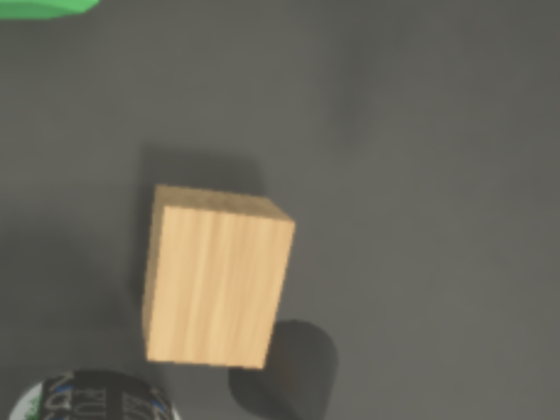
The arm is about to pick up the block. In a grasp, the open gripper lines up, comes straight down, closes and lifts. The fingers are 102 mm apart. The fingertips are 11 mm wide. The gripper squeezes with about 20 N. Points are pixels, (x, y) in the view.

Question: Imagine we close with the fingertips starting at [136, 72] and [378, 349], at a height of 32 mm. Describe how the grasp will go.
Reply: The fingers miss it, and close on air.
